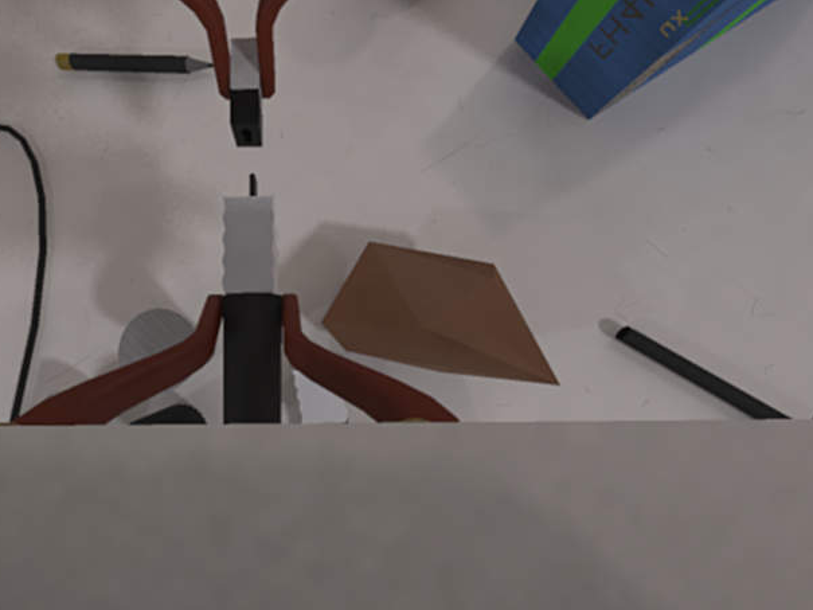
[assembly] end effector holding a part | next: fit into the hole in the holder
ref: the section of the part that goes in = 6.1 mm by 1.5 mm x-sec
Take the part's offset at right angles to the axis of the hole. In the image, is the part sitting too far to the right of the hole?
Yes

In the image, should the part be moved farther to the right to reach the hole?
No
